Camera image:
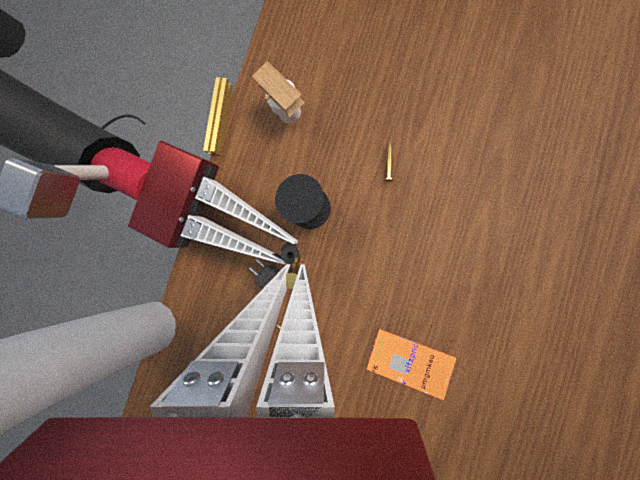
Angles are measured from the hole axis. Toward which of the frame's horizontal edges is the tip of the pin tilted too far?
Toward the top edge
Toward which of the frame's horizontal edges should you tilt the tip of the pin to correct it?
Toward the bottom edge
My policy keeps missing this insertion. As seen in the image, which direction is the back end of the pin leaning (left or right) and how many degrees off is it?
Left, 12 degrees
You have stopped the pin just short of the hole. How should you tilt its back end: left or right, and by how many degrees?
Right, 12°
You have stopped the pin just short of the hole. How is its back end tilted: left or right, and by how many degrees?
Left, 12°
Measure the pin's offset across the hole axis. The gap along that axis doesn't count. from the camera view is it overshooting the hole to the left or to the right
to the right
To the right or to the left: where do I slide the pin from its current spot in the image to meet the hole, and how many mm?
To the left, 7.8 mm
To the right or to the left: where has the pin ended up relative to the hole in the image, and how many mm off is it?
To the right, 7.8 mm
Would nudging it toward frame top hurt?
Yes
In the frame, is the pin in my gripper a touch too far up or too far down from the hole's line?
up
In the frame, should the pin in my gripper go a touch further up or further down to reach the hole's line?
down
